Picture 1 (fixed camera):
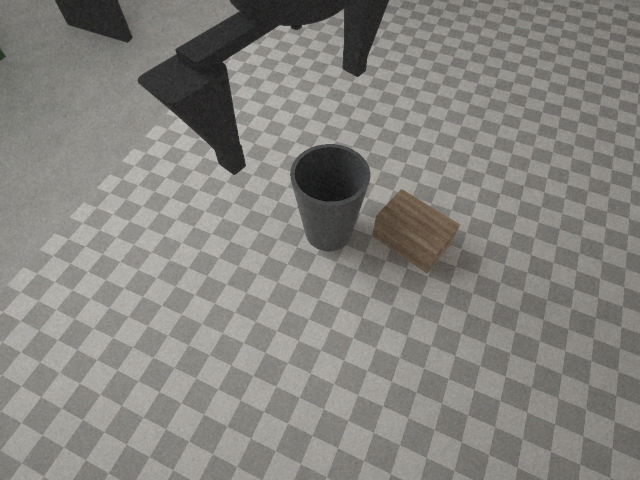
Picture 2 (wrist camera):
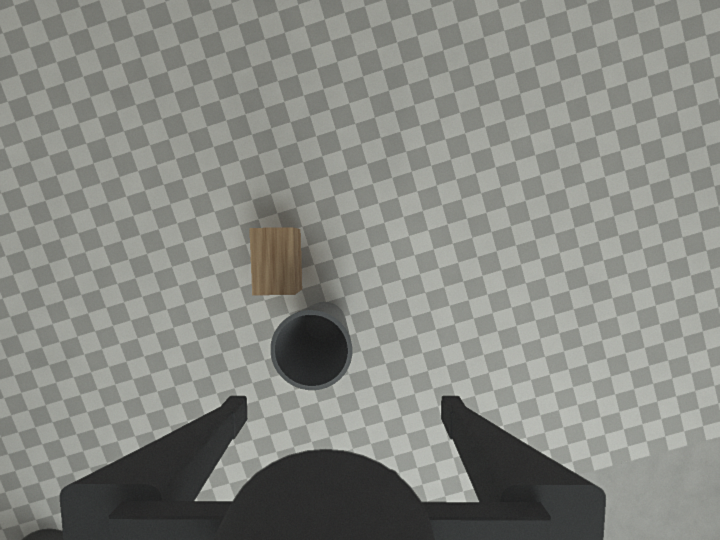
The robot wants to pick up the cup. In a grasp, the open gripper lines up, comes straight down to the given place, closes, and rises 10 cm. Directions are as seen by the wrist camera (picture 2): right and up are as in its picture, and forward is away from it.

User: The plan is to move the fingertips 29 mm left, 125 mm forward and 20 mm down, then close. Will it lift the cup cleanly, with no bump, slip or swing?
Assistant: No.

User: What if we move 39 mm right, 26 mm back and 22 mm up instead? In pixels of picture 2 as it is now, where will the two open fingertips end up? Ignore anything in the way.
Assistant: (318, 381) and (550, 381)

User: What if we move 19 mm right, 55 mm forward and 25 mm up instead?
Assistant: (305, 334) and (447, 334)

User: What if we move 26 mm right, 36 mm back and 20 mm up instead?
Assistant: (281, 397) and (533, 396)

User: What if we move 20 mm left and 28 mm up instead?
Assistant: (208, 352) and (401, 351)

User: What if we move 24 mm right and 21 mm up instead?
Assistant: (295, 366) and (489, 366)

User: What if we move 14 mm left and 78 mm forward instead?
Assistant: (266, 361) and (394, 361)

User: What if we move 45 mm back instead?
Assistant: (202, 463) and (473, 464)

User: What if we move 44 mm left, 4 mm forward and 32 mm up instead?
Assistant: (164, 342) and (352, 342)
